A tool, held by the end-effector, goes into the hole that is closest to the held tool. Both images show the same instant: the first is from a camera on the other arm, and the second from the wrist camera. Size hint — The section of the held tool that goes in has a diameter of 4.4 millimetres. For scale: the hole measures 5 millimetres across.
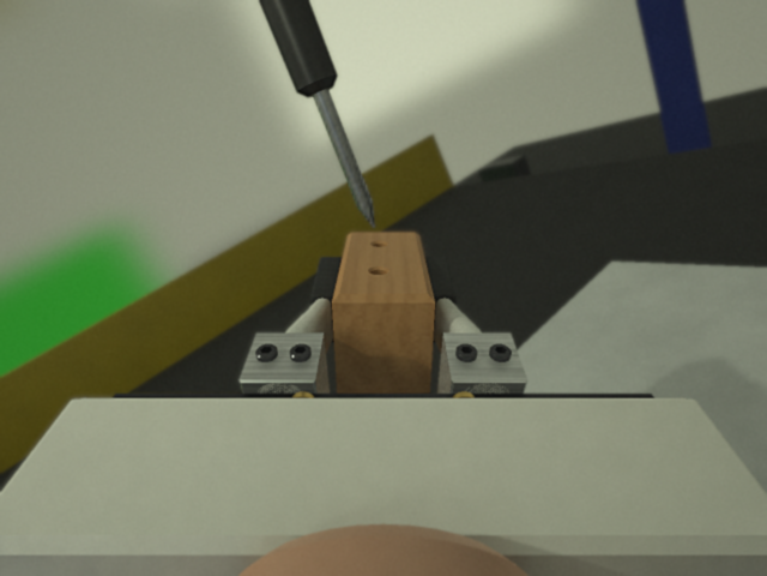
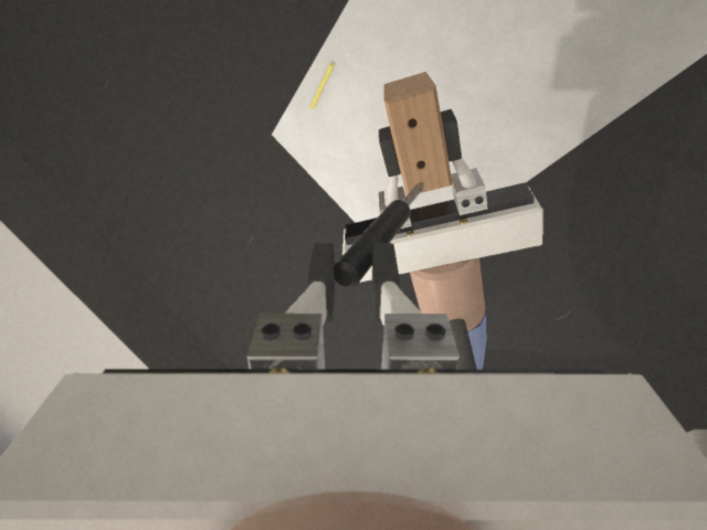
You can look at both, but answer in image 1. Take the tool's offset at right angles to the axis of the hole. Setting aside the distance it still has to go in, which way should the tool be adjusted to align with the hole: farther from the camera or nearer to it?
Farther
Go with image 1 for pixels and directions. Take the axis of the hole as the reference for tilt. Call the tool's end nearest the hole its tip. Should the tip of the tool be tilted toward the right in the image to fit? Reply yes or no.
no
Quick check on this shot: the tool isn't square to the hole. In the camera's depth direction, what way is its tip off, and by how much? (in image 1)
Toward the camera, 5.4°
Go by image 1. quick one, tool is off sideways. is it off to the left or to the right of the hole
to the left
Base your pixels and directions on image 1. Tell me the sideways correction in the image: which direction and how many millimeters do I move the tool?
Right, 1.2 mm
